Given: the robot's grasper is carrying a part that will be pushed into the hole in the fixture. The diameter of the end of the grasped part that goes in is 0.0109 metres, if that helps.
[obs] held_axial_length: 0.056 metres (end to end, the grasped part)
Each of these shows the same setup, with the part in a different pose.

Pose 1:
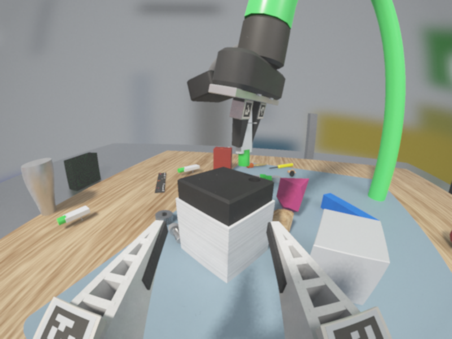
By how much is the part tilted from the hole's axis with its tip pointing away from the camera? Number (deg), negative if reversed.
-3

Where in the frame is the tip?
[243, 165]

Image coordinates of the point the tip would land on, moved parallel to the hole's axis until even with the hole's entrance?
[243, 177]

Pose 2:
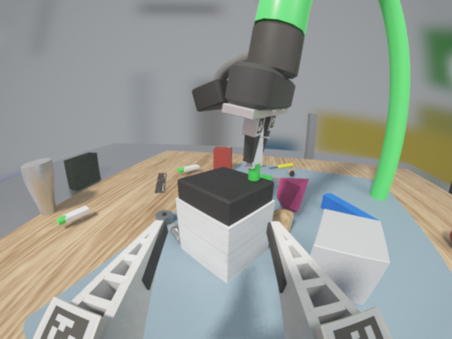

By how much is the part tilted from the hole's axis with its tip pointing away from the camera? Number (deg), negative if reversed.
-1

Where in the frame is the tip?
[253, 179]

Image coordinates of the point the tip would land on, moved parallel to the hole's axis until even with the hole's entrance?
[253, 180]
